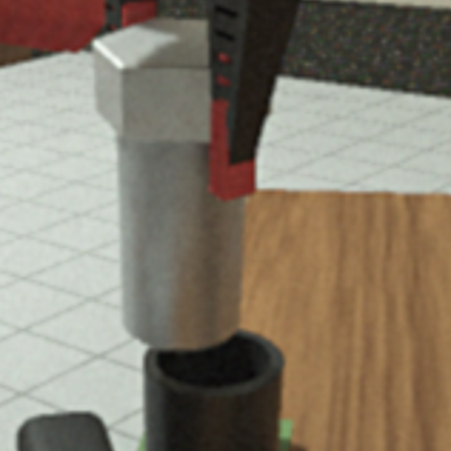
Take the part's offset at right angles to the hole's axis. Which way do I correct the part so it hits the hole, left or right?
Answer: right
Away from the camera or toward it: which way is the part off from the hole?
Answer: toward
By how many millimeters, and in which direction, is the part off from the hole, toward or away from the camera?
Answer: 4.8 mm toward the camera
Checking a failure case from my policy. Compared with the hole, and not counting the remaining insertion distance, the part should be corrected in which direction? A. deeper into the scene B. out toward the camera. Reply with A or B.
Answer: A
